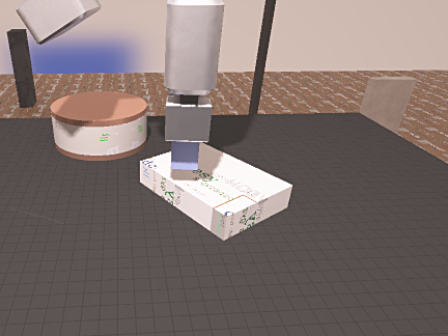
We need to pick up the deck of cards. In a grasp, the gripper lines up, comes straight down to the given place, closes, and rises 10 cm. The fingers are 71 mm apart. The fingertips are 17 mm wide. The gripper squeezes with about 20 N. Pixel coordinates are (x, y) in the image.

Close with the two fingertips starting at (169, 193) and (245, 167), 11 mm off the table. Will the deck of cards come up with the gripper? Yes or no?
Yes
